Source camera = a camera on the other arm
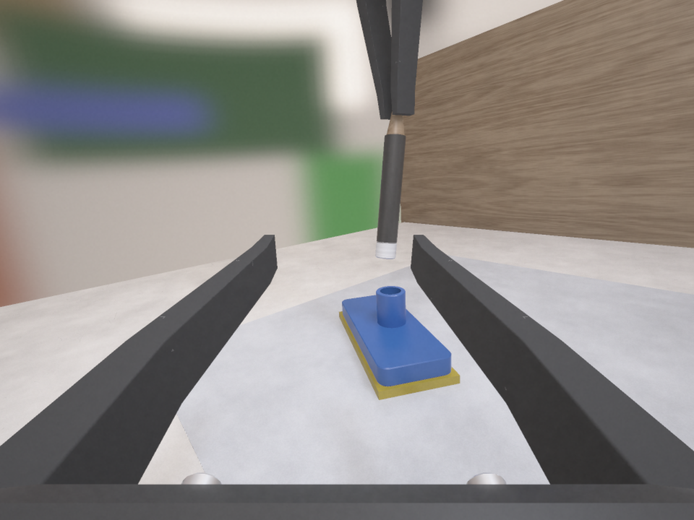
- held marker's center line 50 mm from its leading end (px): [390, 195]

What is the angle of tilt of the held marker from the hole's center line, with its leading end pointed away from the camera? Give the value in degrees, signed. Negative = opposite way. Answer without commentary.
-7

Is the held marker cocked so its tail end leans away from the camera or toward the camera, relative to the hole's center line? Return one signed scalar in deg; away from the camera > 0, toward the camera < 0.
7
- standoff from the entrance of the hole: 27.2 mm
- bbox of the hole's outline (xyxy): [380, 287, 401, 294]
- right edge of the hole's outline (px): [401, 290]
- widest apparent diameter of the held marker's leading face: 18 px
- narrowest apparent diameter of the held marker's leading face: 2 px

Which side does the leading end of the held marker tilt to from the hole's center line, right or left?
left

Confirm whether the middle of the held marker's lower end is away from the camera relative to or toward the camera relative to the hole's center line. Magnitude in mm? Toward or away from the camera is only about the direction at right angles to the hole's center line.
Hard to tell from this view: somewhere between 3.0 mm away and 13.0 mm away. I'd look again from closer, or from another side.
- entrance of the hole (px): [390, 290]
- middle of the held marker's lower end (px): [385, 257]
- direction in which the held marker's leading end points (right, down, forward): [-0.06, 0.99, 0.14]
